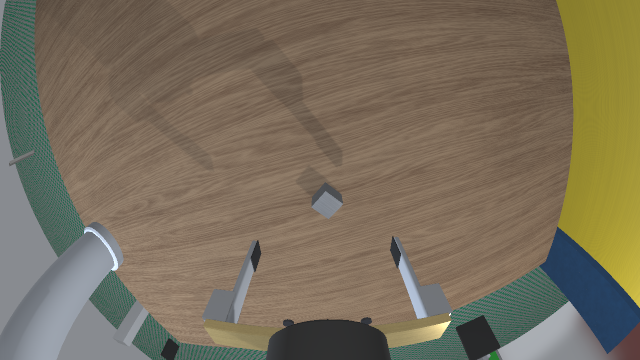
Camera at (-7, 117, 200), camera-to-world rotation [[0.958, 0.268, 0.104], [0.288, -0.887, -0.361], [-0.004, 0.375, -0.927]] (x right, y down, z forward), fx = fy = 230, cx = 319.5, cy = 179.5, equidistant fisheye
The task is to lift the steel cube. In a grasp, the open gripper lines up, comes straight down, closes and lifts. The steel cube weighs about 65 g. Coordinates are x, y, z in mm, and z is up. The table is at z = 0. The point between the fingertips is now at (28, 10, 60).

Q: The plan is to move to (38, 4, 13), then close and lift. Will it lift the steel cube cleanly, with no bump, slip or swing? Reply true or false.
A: false

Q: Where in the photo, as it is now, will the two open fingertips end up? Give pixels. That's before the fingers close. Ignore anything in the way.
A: (279, 224) and (385, 221)
